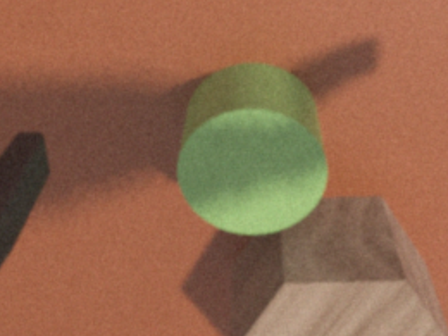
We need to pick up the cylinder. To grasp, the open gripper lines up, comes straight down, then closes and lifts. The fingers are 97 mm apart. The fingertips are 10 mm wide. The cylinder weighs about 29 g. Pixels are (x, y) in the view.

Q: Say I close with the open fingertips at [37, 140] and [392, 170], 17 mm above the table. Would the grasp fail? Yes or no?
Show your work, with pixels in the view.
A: Way in: clear.
The fingers overlap it by 10 mm from their tips.
Width at the pads: 38 mm
Once gripped, the pads press on it head-on.
Weight: about 29 g
Center of mass: [252, 146], 1 mm horizontally from the middle of where it's gripped
The pads can hold that.
Answer: No
